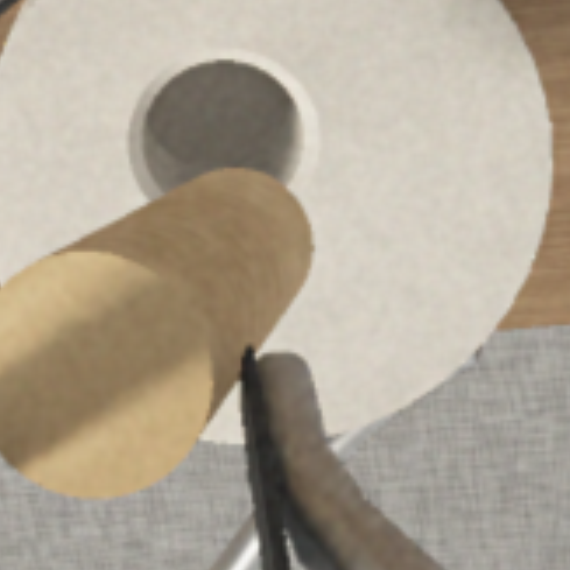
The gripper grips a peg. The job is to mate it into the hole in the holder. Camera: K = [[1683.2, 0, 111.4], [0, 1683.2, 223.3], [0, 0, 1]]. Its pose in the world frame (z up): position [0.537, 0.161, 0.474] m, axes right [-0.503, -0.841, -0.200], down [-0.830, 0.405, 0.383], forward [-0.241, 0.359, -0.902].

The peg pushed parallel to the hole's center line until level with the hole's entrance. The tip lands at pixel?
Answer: (224, 180)
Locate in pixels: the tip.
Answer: (235, 246)
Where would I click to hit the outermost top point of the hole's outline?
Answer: (225, 62)
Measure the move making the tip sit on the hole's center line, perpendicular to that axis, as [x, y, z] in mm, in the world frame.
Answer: [4.7, -2.4, -0.5]
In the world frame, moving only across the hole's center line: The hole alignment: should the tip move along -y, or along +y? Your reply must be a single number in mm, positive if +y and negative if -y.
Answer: -2.4
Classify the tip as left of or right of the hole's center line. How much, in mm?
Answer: 0.2 mm right
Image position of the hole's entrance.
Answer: (223, 143)
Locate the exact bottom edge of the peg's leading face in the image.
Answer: (231, 323)
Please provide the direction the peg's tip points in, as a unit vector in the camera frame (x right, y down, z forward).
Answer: [0.21, -0.11, 0.97]
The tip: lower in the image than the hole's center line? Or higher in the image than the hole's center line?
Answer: Lower
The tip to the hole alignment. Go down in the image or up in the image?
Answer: Up
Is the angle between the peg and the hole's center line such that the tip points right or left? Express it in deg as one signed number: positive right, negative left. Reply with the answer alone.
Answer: +11
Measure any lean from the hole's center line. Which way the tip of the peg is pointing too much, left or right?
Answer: It points too much to the right.
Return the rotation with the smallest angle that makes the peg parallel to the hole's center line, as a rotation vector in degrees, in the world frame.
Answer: [5, -14, -3]
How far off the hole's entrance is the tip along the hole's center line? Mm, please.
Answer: Can't tell exactly from nearly end-on: about 9 to 33 mm. A look from the side would help.
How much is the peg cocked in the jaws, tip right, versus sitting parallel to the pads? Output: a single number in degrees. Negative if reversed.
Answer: +11
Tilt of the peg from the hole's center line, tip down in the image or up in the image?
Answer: Down
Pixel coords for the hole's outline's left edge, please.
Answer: (141, 142)
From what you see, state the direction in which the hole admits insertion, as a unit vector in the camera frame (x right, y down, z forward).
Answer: [0.02, -0.29, 0.96]
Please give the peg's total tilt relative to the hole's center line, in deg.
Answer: 15
